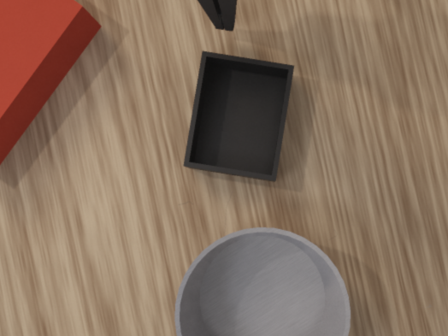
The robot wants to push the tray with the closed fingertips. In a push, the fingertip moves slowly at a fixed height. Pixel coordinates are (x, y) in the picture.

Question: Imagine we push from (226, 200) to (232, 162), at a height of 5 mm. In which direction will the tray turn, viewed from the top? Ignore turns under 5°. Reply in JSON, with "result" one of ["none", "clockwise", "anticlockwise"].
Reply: {"result": "none"}
